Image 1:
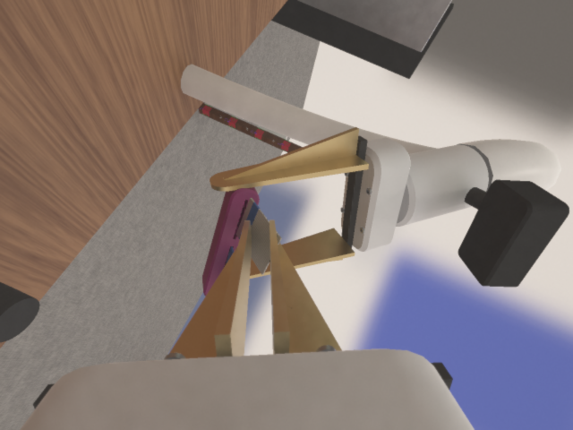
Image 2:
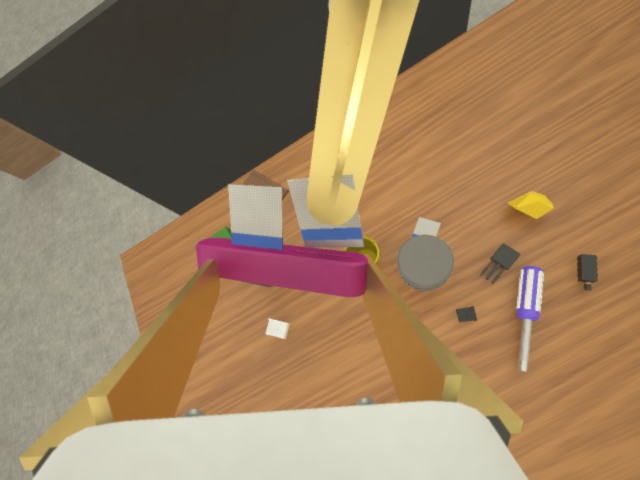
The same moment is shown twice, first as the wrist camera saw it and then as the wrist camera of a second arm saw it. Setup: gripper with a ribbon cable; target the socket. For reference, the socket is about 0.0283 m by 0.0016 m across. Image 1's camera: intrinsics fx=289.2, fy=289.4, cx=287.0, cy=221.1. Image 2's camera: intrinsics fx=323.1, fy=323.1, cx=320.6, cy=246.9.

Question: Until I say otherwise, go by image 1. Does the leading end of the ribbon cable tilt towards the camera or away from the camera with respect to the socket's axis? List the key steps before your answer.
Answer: Leading end at (243, 216)
30 mm back along its center line: (268, 252)
If it were straight, that would be at (254, 247)
The difference has a component of 11.7 px away from the camera
At about 1.46 px/mm, that's 11.7 / 1.46 = 8.0 mm
Its back end leans asin(8.0 / 30) = 15° that way, so its leading end points towards the camera
Answer: Towards
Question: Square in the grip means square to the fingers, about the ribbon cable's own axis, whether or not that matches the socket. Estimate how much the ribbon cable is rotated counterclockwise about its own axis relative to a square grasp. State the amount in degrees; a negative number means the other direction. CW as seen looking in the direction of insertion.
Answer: -24
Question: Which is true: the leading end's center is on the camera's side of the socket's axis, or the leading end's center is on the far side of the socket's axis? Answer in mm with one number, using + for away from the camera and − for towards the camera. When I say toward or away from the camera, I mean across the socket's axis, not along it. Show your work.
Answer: Image 1: leading end at (243, 216), socket at (240, 220)
Image 2: leading end at (333, 246), socket at (323, 254)
Let g be the gap along the axis, d the offset away from image 1's camera, and s the offset to the right in image 1
s ≈ 2.5 mm
In image 1 it looks -1.4 mm out along the axis: 0.56 g + 0.83 d - 0.01 s = -1.4
In image 2 it looks 3.5 mm out along the axis: 0.95 g - 0.07 d - 0.3 s = 3.5
Solving: g = 4.1 mm, d = -4.5 mm
Answer: -4.5
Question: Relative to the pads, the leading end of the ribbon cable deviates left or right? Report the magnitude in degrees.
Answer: Left, 28°
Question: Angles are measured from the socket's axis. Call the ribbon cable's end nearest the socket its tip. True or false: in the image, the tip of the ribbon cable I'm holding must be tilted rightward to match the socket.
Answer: True
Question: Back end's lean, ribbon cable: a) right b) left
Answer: a
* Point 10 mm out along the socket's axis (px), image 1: (243, 229)
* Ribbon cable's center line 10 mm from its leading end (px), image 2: (329, 227)
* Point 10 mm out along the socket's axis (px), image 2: (323, 233)
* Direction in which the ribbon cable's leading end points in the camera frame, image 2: [0.20, 0.83, 0.53]
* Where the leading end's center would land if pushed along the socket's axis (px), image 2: (333, 255)
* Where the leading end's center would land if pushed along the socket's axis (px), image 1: (242, 213)
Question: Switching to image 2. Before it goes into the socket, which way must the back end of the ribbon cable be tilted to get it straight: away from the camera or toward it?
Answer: The back end must be tilted 16° away from the camera.
